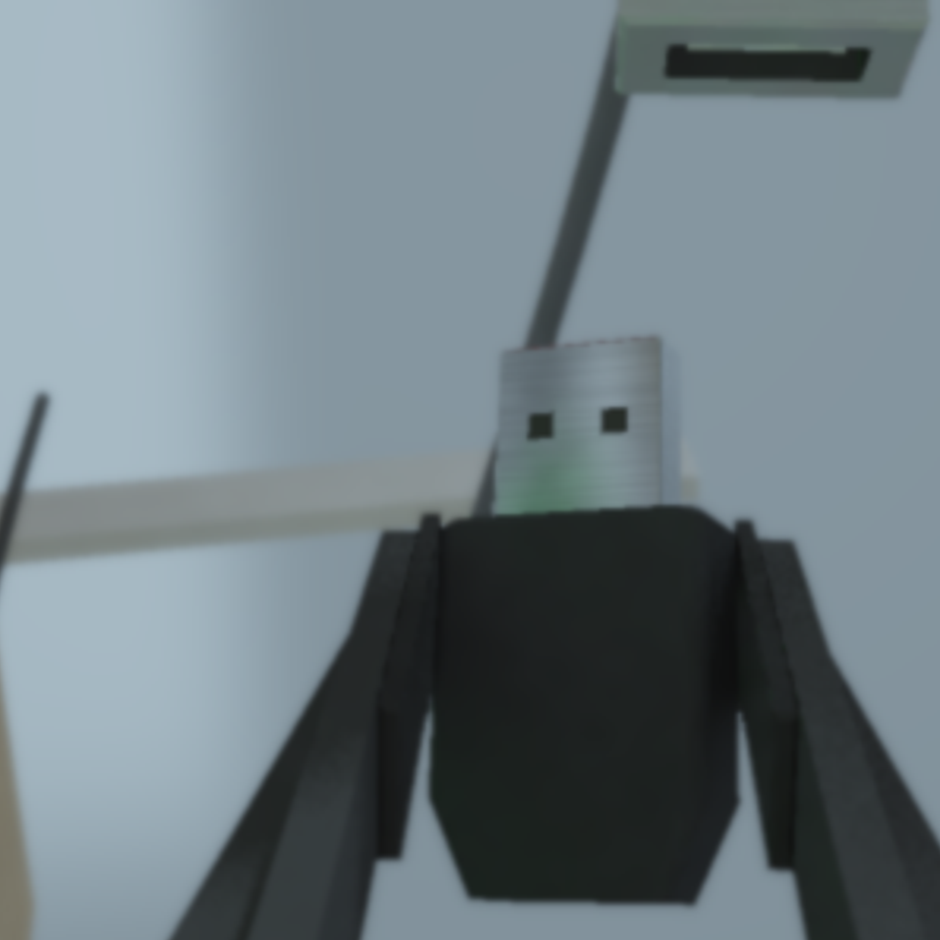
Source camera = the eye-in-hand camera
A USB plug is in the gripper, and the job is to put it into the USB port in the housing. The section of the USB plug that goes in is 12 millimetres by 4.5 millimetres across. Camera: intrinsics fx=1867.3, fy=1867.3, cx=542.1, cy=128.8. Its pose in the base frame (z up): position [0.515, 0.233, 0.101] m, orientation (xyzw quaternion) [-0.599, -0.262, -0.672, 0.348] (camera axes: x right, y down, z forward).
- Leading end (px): [590, 351]
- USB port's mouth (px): [766, 63]
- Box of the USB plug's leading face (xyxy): [498, 334, 682, 367]
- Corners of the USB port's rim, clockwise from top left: [667, 44], [873, 47], [861, 82], [663, 78]
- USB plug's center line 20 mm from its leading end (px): [585, 645]
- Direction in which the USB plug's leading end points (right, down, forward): [0.03, -0.91, 0.40]
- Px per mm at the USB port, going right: 16.5
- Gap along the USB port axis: 11.5 mm
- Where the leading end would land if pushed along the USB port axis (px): [592, 197]
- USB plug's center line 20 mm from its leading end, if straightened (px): [585, 645]
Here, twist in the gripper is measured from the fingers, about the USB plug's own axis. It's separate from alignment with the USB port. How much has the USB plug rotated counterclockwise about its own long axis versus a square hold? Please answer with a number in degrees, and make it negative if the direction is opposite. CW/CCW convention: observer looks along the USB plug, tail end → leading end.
21
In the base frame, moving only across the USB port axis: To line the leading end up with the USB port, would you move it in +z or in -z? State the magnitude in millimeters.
7.5 mm +z
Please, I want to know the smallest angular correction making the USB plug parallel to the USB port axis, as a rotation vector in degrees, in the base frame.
[0, 0, 0]
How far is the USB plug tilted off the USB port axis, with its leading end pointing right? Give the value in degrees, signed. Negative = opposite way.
0
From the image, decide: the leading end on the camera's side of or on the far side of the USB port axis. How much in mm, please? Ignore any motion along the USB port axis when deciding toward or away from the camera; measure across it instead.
22.0 mm to the far side
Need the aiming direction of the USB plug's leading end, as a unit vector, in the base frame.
[-0.46, 0.87, 0.14]
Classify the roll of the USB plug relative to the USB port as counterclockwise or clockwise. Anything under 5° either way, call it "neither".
Counterclockwise
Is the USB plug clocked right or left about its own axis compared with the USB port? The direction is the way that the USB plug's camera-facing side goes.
Left
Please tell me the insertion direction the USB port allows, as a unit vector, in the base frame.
[-0.46, 0.87, 0.14]
